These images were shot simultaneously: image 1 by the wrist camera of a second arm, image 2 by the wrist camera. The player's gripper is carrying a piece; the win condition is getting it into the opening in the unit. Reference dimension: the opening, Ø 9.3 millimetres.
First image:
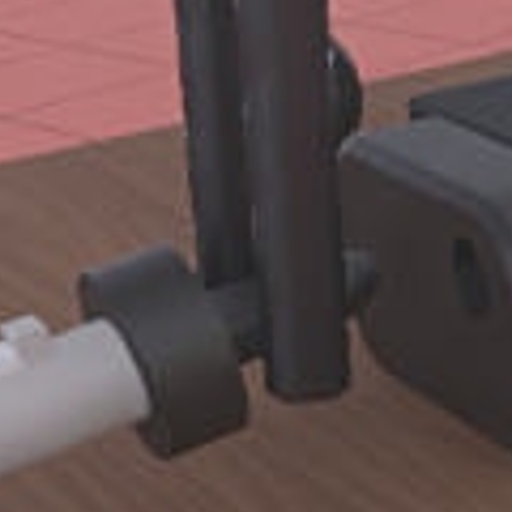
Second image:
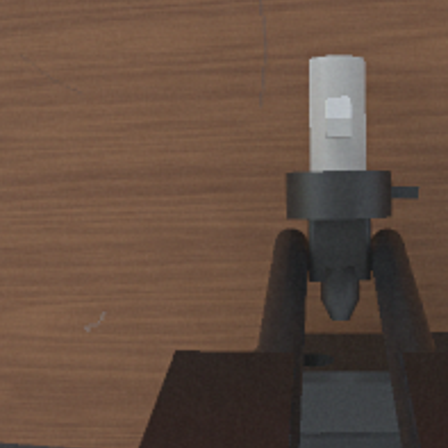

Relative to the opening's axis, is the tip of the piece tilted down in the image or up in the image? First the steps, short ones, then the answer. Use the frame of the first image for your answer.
Tip at (372, 269)
30 mm back along its center line: (129, 366)
If it were straight, that would be at (118, 332)
The difference has a component of 35.7 px down in the image
At about 9.38 px/mm, that's 35.7 / 9.38 = 3.8 mm
Its rear end leans asin(3.8 / 30) = 7° that way, so its tip points up in the image
=> up
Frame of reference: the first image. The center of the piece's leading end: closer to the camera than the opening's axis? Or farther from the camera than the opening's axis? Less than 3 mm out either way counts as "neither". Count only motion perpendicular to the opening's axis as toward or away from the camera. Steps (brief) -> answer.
The first image: tip at (372, 269), opening at (470, 277)
The second image: tip at (340, 319), opening at (312, 359)
Let g be the gap along the axis, d the offset away from the first image's camera, and s the offset downward in the first image
s ≈ -3.5 mm
In the first image it looks 10.5 mm out along the axis: 0.93 g + 0.37 d = 10.5
In the second image it looks 5.8 mm across the axis (right is positive): 0.95 d - 0.31 s = 5.8
Solving: g = 9.3 mm, d = 5.0 mm
=> farther
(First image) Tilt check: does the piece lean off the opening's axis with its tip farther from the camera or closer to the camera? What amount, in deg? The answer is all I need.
2 deg closer
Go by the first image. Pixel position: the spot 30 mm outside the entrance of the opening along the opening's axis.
(221, 340)
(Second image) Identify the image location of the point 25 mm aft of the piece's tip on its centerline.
(339, 199)
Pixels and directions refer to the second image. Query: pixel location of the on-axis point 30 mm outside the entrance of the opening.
(312, 220)
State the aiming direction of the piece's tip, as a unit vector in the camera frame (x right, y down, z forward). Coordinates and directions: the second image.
[0.01, 1.00, -0.04]
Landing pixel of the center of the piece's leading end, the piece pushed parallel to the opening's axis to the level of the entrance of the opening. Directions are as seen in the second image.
(340, 362)
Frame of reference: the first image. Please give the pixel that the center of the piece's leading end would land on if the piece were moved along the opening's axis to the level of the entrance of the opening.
(446, 251)
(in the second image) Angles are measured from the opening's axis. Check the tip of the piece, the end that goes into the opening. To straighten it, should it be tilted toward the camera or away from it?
Away from it
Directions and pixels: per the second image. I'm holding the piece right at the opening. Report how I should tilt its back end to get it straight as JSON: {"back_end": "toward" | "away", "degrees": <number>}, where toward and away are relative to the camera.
{"back_end": "toward", "degrees": 7}
